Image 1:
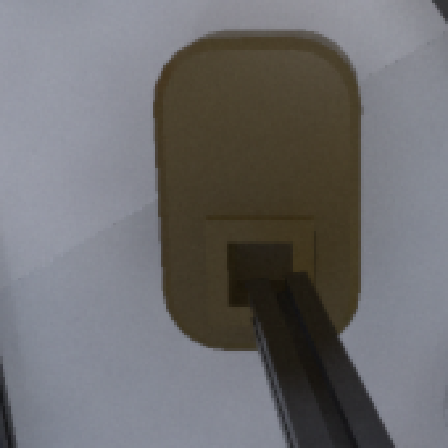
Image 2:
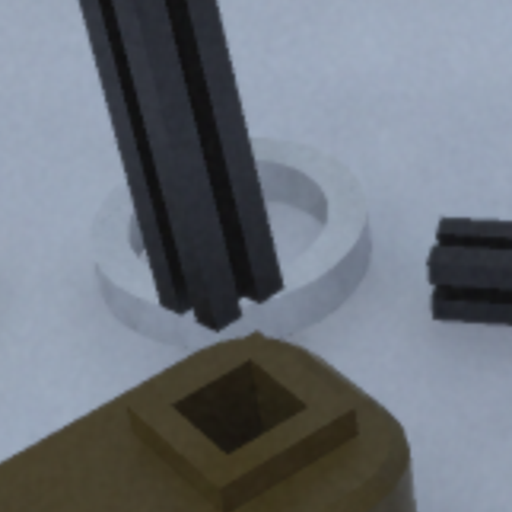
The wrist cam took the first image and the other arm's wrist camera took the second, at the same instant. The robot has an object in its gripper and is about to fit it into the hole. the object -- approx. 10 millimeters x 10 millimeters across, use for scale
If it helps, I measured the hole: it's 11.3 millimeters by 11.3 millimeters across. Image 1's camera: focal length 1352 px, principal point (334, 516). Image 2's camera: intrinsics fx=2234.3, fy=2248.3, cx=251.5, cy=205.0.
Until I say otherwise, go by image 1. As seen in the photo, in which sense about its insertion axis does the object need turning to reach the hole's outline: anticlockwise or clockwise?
clockwise
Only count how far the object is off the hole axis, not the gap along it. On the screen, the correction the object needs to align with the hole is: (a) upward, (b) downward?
(a) upward
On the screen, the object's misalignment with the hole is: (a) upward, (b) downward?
(b) downward
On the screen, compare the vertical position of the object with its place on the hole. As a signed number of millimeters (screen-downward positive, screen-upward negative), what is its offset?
+2.4 mm
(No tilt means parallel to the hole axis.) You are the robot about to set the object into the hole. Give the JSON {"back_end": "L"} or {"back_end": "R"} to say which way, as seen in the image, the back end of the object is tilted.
{"back_end": "R"}
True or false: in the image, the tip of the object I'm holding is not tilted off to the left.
False
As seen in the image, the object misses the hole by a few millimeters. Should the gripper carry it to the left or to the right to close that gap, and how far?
To the left, 3.9 mm
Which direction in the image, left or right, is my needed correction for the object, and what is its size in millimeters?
Left, 3.9 mm
